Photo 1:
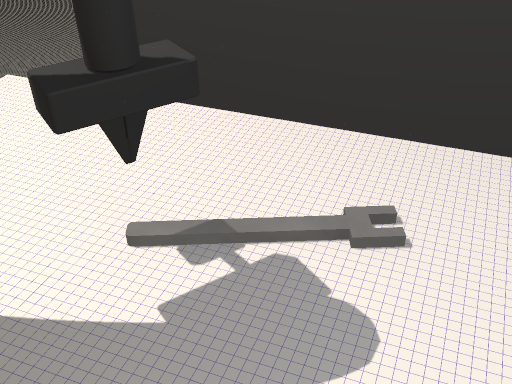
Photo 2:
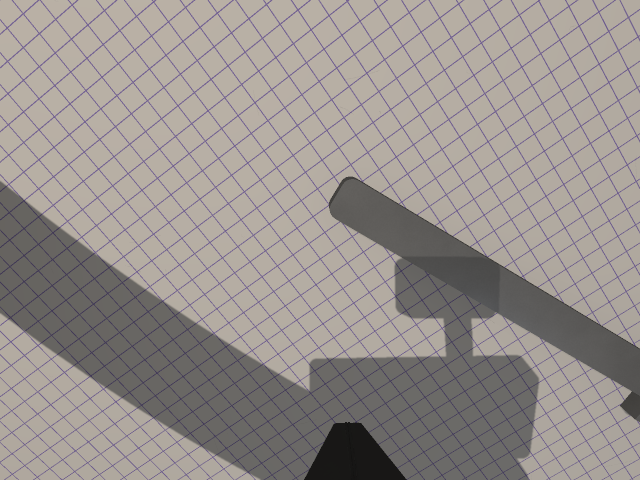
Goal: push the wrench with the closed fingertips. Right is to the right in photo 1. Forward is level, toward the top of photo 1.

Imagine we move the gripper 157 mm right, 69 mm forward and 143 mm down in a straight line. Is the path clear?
No.
